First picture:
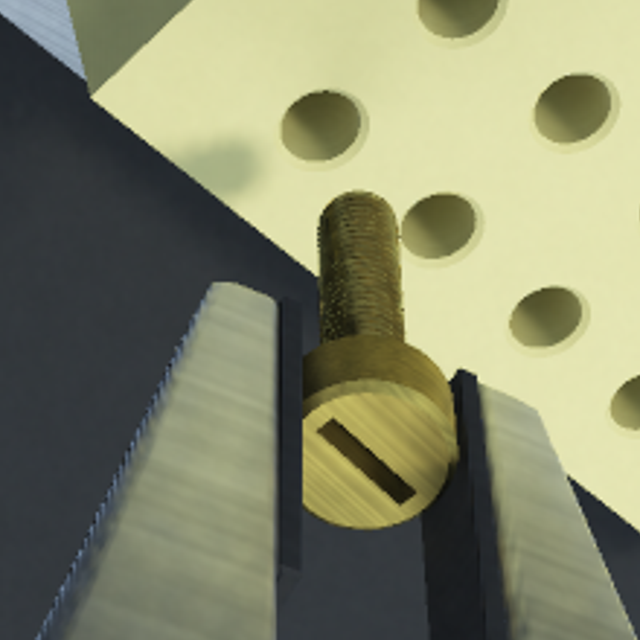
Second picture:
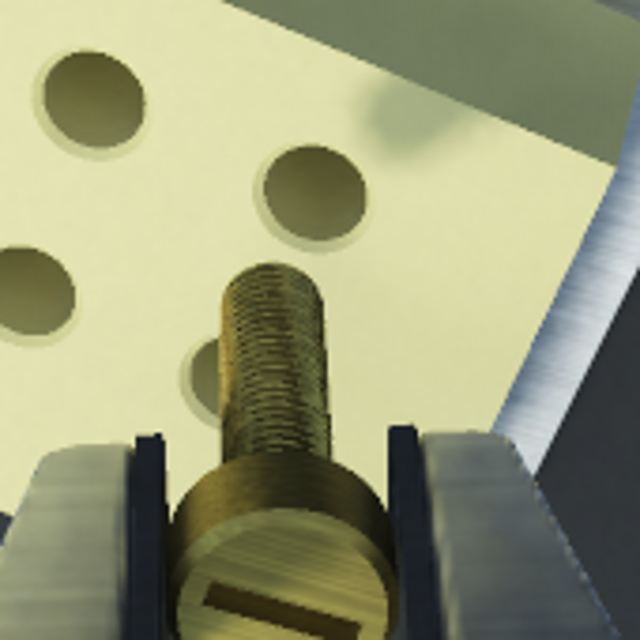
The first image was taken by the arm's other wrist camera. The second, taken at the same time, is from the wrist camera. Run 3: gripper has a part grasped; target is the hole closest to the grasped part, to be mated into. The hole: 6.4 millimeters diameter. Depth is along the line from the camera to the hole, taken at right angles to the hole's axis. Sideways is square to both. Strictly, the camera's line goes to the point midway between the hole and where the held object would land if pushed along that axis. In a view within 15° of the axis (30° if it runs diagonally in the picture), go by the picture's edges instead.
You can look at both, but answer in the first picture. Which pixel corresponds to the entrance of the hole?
(321, 130)

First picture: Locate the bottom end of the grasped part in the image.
(357, 224)

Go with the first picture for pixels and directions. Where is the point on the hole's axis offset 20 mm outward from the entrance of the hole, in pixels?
(379, 276)

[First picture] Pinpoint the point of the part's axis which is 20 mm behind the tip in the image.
(363, 369)

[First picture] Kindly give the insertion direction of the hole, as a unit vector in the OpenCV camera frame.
[-0.21, -0.62, 0.75]

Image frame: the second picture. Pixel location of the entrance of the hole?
(313, 197)

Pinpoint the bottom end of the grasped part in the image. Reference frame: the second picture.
(271, 305)

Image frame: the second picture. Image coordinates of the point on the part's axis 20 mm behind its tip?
(278, 493)

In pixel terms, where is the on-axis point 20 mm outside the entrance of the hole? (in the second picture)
(244, 360)

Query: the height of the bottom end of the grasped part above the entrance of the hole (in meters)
0.013

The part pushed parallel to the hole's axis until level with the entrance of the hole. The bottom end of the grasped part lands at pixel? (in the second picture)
(316, 199)

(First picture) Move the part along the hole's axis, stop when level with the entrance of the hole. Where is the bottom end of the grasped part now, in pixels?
(320, 128)

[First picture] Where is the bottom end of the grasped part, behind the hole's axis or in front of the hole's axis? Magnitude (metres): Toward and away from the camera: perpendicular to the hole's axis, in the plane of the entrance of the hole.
0.000 m

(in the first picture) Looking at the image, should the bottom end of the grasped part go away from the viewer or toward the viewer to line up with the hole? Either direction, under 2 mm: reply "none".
none

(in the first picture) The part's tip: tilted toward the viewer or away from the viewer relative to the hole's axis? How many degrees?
9 deg away

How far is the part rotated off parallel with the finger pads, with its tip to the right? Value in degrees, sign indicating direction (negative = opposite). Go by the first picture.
0

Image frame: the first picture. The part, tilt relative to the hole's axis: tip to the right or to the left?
Right

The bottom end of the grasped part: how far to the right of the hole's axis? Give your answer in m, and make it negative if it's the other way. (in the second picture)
0.000
